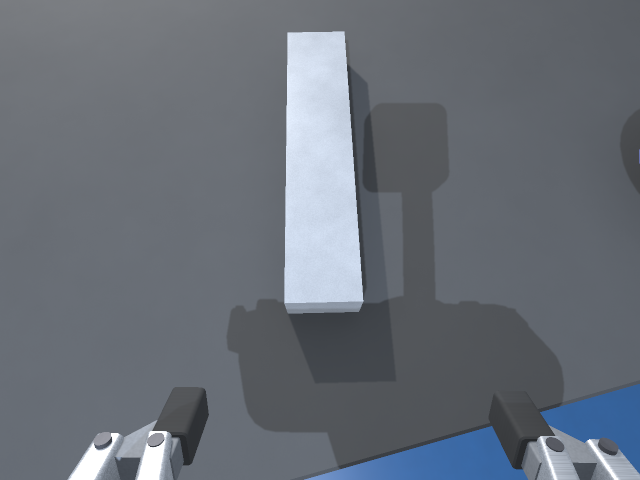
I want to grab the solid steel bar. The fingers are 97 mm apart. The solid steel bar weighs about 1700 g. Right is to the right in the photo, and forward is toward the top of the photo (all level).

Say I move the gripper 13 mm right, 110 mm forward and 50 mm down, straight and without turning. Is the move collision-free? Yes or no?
Yes

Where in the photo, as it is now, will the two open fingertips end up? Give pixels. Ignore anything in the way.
(275, 196) and (444, 197)

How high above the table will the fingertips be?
36 mm

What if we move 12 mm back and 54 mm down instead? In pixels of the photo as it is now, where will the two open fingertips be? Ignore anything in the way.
(235, 432) and (447, 434)

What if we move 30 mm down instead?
(227, 402) and (460, 405)
